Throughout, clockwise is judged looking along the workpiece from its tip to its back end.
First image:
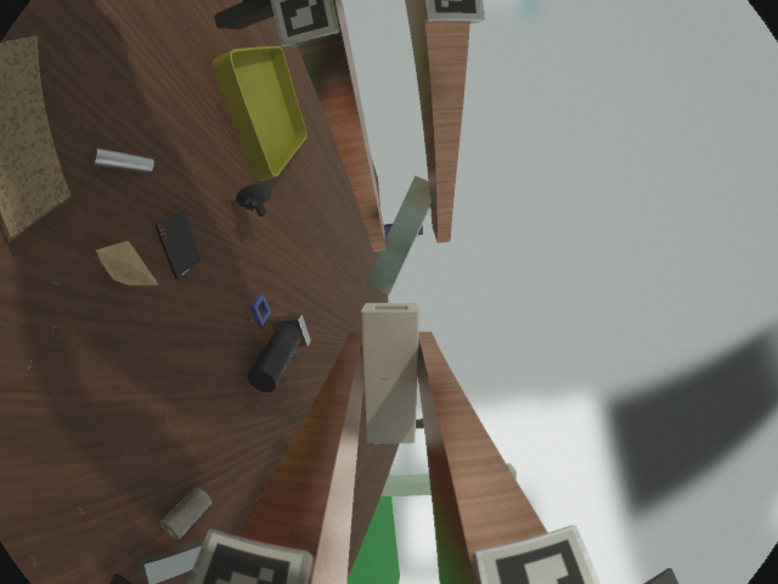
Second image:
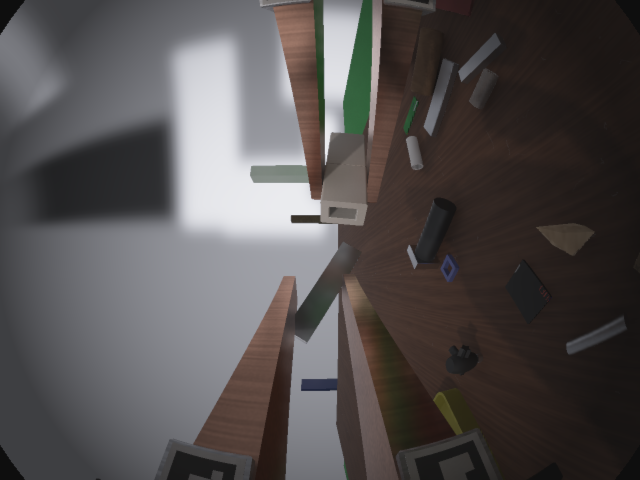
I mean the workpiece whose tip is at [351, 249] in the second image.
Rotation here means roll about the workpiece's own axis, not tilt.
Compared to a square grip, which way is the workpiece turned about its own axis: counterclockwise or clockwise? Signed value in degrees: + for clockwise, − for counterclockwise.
-7
